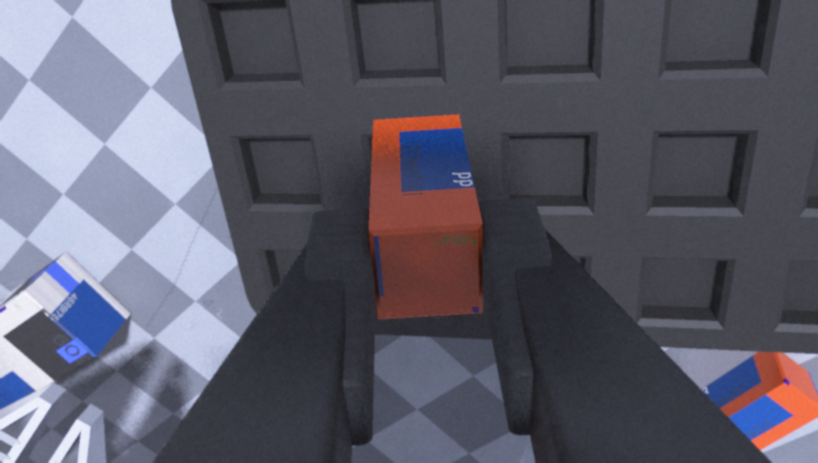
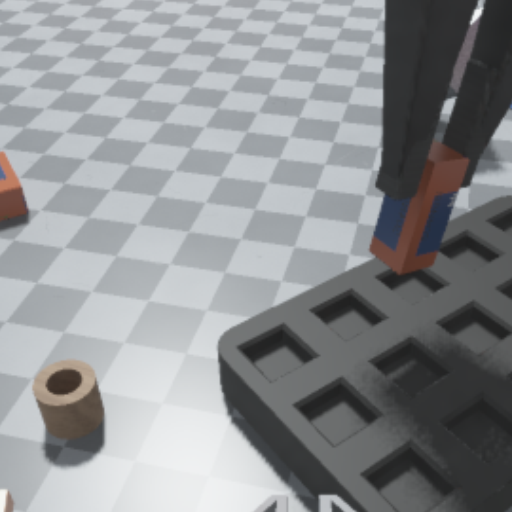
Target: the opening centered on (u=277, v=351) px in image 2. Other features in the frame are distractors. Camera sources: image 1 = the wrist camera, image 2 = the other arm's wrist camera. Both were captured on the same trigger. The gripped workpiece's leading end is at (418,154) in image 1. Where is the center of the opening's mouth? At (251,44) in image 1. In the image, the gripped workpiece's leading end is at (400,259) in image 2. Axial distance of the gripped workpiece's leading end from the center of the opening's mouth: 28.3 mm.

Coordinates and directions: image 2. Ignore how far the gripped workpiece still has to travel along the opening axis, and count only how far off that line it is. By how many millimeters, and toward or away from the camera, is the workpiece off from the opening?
18.1 mm away from the camera.
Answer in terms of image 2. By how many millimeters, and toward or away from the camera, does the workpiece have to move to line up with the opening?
18.1 mm toward the camera.
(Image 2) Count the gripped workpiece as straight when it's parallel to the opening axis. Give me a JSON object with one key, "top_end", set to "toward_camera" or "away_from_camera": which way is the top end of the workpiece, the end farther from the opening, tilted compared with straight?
{"top_end": "away_from_camera"}
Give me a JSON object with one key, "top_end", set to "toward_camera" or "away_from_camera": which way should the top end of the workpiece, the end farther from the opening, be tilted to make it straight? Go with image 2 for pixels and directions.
{"top_end": "toward_camera"}
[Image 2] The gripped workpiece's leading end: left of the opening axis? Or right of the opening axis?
Right
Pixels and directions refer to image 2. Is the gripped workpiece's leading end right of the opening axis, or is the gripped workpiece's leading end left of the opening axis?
Right
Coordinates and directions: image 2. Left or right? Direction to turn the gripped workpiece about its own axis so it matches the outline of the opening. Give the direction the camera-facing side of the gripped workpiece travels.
Right
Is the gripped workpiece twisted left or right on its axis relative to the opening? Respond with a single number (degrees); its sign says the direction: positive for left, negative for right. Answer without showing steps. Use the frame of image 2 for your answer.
1.9
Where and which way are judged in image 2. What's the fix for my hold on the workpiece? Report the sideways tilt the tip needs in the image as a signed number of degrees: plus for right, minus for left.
8.7°
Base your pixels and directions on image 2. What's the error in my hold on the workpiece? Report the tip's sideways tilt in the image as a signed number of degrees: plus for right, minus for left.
-8.7°
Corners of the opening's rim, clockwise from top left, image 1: (204,5), (283,1), (297,82), (222,84)
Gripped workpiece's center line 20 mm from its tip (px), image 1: (422,209)
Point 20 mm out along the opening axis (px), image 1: (215,77)
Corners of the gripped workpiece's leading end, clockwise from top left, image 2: (370,252), (401,245), (430,266), (399,275)
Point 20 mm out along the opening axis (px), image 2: (277,307)
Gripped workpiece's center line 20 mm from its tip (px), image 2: (417,204)
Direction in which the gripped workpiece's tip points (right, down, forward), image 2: [-0.17, 0.81, 0.56]
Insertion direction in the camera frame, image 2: [0.00, 0.75, 0.66]
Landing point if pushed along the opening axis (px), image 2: (391,323)
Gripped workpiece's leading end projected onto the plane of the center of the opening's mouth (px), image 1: (439,96)
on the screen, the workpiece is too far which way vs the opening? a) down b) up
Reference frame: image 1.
a
